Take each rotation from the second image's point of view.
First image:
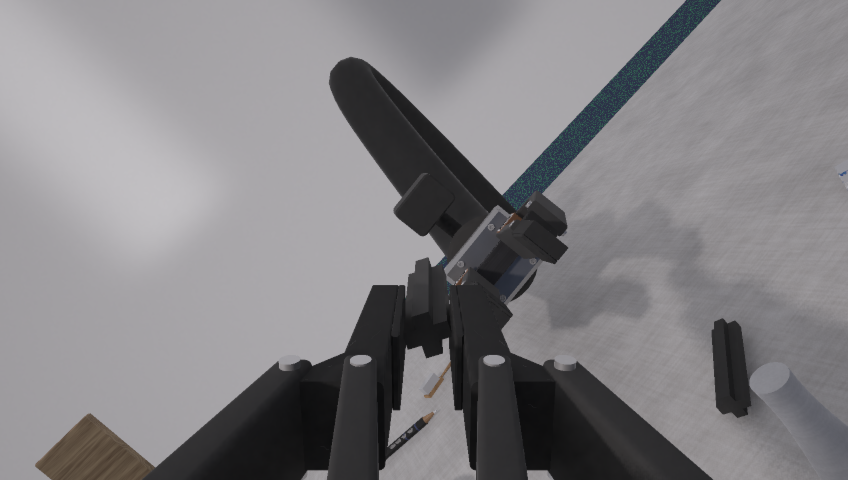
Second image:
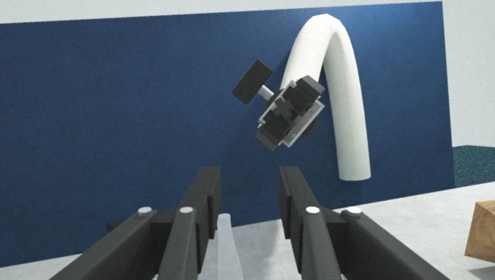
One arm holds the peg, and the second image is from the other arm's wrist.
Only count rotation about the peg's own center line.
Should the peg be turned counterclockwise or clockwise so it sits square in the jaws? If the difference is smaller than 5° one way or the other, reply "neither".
Counterclockwise
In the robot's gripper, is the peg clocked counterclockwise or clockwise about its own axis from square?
Clockwise
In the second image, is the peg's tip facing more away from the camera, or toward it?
Toward
